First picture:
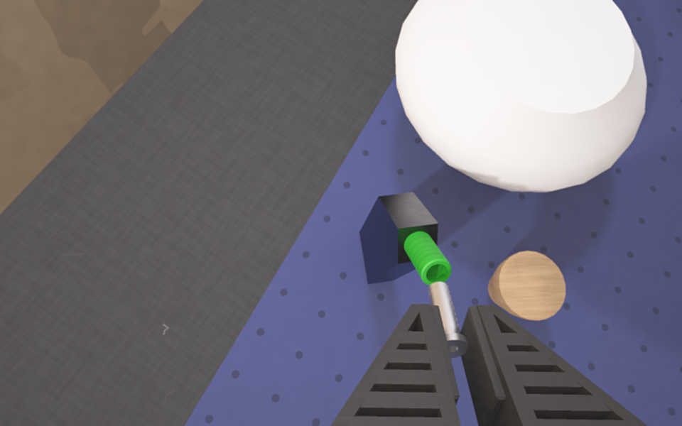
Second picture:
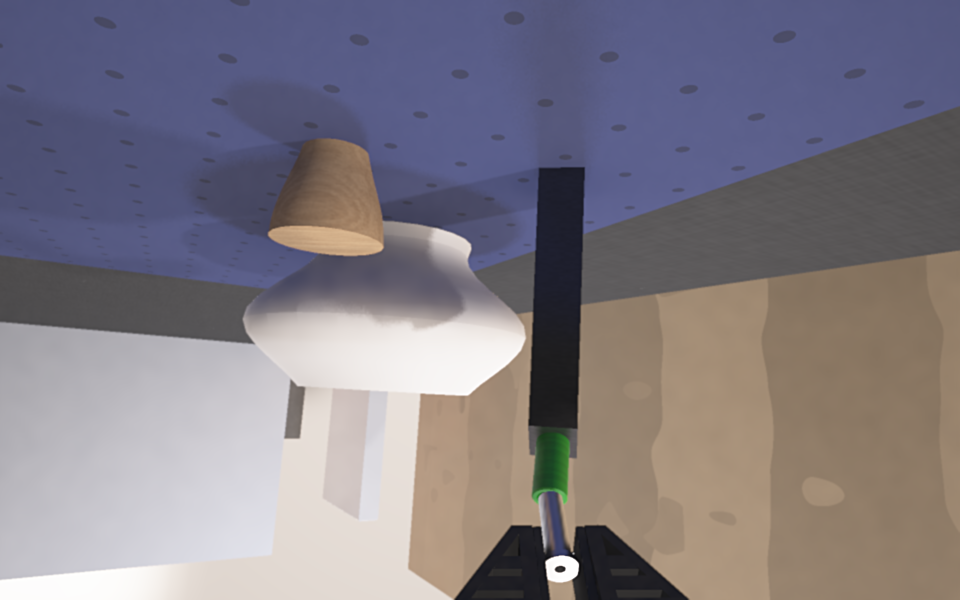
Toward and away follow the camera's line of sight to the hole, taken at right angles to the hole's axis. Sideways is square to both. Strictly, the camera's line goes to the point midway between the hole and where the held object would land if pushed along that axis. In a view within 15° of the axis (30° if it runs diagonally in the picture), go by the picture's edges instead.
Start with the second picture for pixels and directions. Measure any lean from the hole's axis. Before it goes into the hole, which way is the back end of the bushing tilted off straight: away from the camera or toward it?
The back end is tilted 13° toward the camera.

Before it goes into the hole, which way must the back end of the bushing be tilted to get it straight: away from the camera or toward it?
The back end must be tilted 13° away from the camera.

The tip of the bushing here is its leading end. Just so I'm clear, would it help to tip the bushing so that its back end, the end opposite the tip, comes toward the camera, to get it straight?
No

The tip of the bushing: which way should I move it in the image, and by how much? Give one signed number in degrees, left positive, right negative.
-9°

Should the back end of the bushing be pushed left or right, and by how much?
Left, 9°

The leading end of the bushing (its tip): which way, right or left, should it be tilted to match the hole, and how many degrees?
Right, 9°

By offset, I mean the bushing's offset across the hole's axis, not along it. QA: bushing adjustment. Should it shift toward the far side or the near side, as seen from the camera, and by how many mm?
Far side, 4 mm

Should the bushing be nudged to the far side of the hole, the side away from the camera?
Yes

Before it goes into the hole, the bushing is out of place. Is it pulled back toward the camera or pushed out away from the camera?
Pulled back
